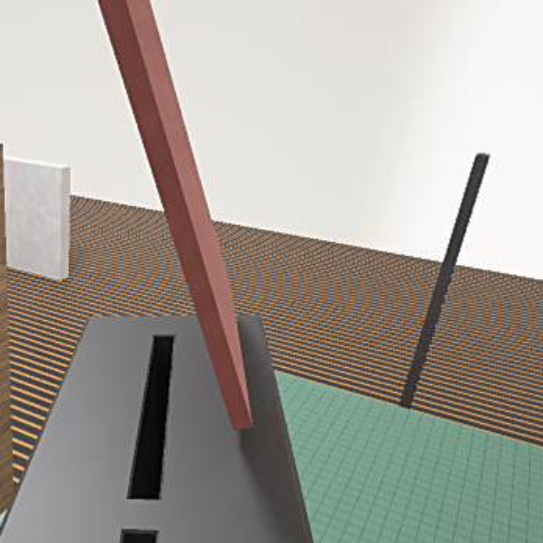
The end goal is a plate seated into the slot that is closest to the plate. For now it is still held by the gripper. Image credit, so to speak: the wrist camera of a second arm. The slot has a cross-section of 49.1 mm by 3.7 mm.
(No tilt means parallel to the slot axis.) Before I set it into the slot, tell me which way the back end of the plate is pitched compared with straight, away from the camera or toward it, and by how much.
Toward the camera by 3°

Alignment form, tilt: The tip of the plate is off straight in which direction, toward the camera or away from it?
The tip is off straight by 3° away from the camera.

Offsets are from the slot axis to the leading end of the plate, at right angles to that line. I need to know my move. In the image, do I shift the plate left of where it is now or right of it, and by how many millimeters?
Left of it, 12.1 mm

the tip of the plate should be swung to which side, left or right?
left

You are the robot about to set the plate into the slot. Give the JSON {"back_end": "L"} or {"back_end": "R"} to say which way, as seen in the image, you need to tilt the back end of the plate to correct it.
{"back_end": "R"}

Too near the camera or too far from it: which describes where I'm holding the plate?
Too far from it.

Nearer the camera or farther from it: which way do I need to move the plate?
Nearer the camera.

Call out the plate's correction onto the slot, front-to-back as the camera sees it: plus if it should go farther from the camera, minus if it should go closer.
-12.4 mm
